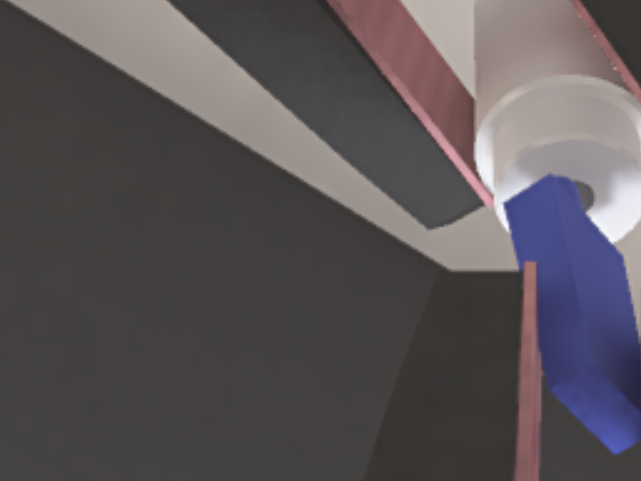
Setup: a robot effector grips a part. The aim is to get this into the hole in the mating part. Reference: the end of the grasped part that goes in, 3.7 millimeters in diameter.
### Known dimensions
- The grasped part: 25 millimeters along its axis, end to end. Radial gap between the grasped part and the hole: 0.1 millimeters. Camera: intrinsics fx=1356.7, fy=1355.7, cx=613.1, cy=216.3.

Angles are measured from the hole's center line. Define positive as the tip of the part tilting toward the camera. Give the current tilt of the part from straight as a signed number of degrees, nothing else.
-2
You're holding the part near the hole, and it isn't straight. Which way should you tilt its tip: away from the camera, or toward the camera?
toward
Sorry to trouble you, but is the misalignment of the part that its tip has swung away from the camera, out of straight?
Yes
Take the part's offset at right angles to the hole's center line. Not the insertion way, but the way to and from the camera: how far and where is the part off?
1.0 mm too close to the camera
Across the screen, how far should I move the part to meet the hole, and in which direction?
1.2 mm to the right
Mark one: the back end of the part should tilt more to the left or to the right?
left
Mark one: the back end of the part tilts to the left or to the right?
right
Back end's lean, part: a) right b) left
a
